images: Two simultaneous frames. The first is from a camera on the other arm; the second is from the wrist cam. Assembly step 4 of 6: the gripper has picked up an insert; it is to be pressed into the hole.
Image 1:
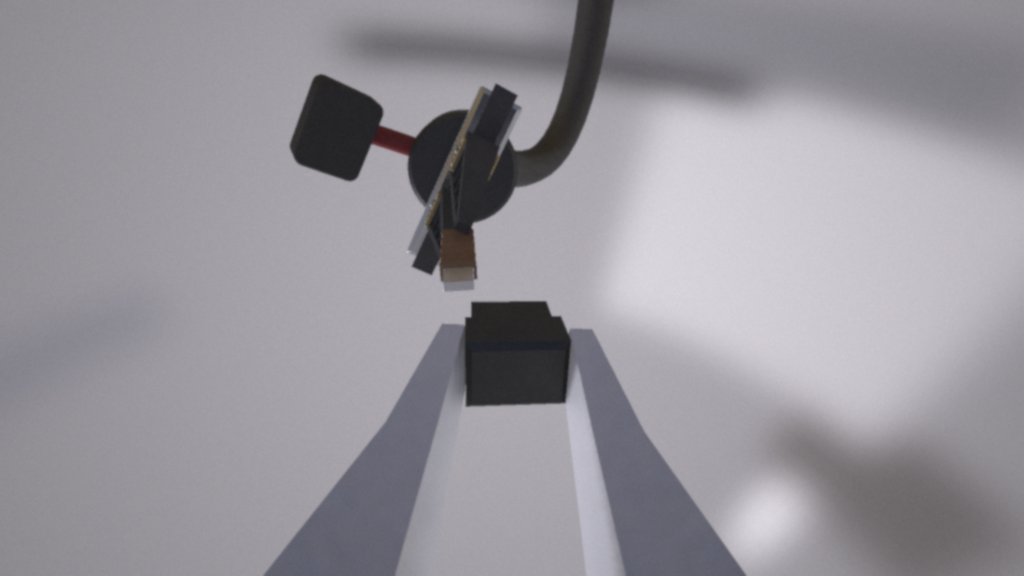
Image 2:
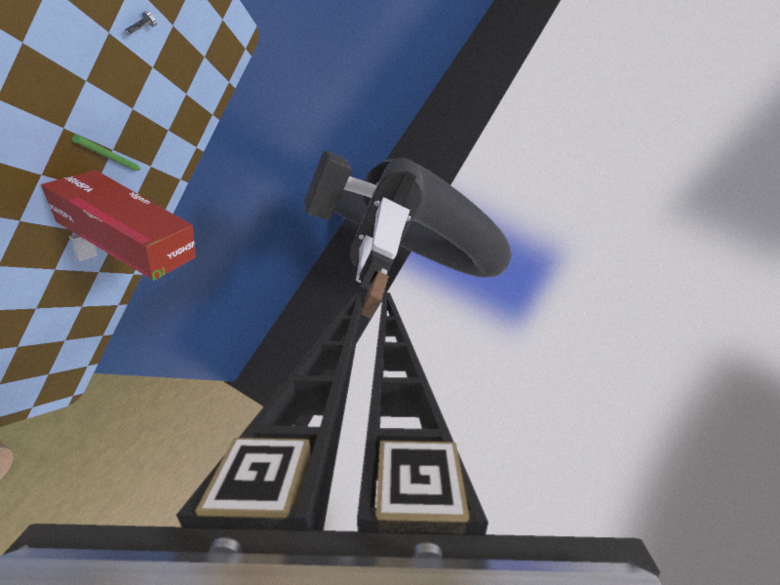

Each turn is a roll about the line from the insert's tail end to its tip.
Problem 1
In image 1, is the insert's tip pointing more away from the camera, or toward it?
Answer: Toward
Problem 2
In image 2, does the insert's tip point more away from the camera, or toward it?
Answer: Away
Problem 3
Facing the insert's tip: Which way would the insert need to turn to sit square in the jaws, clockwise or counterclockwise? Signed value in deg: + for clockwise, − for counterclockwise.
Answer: 29
